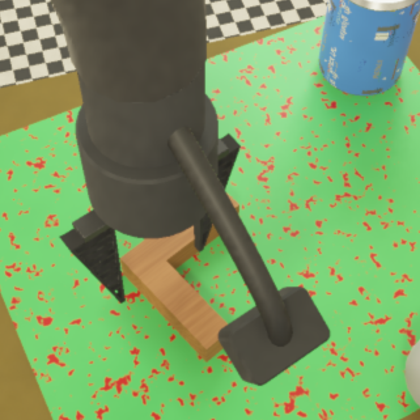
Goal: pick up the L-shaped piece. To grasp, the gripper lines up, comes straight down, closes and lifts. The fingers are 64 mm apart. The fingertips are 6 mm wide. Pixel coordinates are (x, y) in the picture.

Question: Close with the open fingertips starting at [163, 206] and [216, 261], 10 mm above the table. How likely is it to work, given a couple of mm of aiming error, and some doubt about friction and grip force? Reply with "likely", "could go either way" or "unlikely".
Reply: likely
